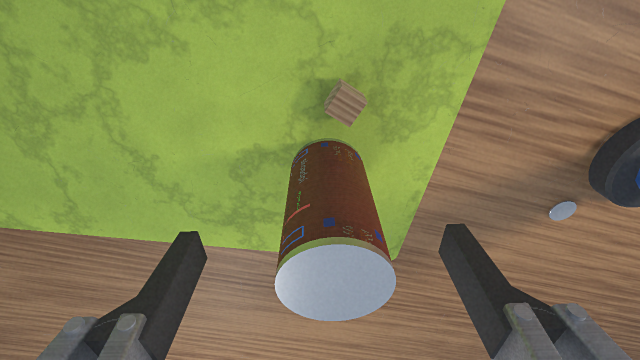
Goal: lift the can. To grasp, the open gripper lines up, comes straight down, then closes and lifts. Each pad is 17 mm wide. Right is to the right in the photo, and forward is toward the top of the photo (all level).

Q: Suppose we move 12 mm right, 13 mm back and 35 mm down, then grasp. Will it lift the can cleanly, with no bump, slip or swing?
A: No.

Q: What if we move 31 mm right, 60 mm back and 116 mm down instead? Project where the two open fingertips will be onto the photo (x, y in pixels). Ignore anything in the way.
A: [297, 196] and [411, 192]

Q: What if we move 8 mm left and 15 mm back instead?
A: [193, 269] and [416, 263]
